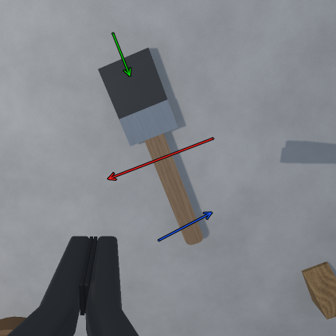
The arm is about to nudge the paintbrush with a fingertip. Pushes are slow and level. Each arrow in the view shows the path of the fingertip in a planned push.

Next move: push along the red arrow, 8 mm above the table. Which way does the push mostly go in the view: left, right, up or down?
left

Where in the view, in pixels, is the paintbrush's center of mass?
(154, 138)

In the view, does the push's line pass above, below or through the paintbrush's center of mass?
Below it

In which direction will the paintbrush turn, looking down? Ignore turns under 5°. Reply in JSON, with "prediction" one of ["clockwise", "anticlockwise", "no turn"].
{"prediction": "clockwise"}
